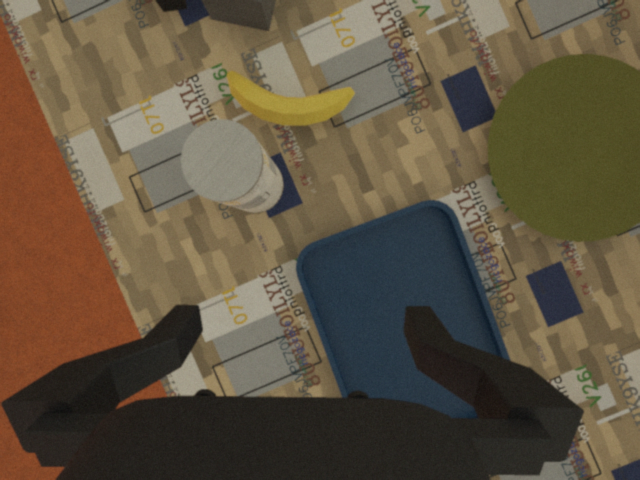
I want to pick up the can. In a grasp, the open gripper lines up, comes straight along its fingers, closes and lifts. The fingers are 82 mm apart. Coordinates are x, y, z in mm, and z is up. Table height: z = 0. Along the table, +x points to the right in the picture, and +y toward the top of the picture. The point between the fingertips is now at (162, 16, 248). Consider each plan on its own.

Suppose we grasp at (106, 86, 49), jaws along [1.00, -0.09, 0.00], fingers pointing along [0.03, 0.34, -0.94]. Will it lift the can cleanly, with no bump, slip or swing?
No

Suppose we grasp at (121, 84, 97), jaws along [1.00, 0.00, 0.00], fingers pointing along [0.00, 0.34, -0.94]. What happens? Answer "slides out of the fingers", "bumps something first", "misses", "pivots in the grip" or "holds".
bumps something first

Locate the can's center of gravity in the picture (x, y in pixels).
(242, 175)

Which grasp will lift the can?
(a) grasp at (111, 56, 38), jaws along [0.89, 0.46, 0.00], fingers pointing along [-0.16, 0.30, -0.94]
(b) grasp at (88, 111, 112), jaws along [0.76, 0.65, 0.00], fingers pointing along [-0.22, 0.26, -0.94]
(b)

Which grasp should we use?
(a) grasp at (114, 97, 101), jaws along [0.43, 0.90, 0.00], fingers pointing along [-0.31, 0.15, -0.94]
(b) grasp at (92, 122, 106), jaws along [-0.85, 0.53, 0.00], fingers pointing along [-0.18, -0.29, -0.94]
(b)

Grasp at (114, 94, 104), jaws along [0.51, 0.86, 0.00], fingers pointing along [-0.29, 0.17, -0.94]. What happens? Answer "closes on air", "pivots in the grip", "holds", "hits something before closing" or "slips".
slips
